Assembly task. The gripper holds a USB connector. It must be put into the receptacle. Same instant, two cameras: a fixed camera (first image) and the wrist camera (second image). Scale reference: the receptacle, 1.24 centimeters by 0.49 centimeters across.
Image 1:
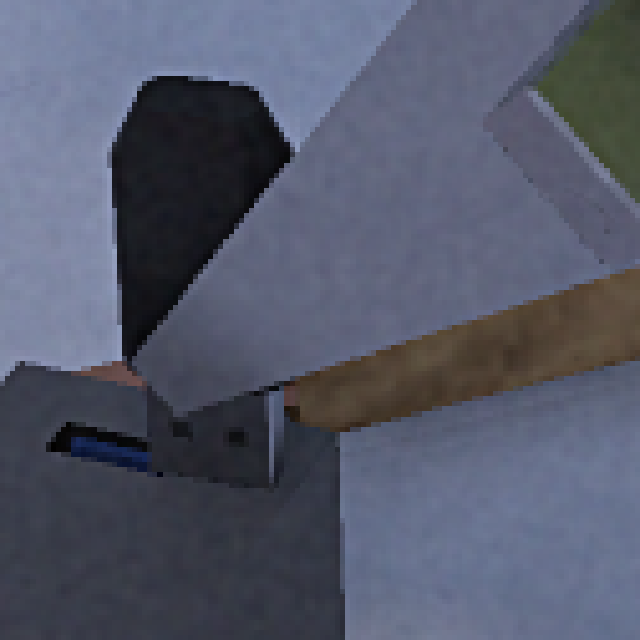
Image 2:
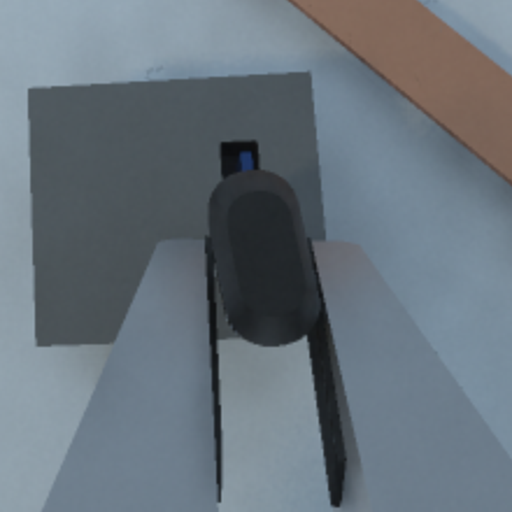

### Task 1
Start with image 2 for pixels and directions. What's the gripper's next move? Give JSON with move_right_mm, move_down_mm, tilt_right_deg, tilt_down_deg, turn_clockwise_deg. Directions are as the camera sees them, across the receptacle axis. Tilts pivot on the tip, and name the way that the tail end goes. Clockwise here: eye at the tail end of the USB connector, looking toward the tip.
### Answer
{"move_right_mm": -0.7, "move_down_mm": -10.5, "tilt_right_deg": 2, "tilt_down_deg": -1, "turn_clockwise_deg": 7}
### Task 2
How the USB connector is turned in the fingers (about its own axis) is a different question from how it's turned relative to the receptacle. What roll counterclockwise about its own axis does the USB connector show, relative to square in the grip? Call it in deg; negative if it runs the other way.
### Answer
11
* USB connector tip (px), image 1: (218, 468)
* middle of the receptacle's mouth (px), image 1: (114, 448)
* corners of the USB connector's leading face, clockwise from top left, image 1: (164, 444), (288, 463), (274, 492), (149, 473)
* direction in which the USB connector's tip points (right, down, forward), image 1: [0.02, 0.87, 0.50]
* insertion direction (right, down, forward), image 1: [0.02, 0.88, 0.47]
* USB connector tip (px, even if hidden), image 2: (251, 273)
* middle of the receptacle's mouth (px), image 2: (242, 189)
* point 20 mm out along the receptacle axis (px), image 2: (252, 165)
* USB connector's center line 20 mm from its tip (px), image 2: (257, 264)
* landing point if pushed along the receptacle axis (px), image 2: (251, 273)
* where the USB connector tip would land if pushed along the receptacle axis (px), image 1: (219, 470)
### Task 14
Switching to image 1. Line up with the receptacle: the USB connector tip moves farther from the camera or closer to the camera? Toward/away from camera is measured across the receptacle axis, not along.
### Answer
farther
